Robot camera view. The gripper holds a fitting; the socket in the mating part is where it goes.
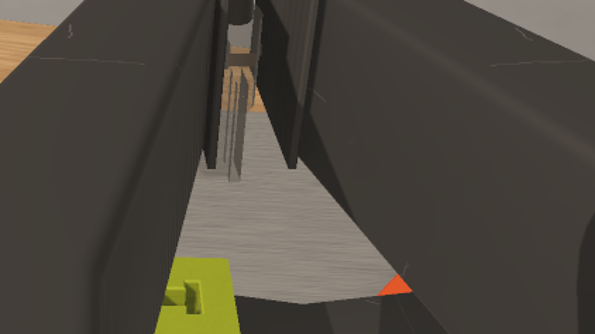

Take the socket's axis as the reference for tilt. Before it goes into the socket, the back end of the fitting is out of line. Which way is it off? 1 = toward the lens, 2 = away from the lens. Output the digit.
2
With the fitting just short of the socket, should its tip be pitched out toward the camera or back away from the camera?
Back away from the camera
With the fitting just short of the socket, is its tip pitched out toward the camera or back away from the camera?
Out toward the camera
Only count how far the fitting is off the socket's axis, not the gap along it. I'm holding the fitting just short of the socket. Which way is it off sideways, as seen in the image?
Right.
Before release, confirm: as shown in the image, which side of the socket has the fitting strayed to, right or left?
Right
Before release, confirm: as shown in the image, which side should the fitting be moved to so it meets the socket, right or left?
Left
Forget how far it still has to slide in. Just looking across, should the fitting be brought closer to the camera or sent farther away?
closer
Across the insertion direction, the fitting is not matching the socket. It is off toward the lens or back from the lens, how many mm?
Back from the lens, 5.4 mm.
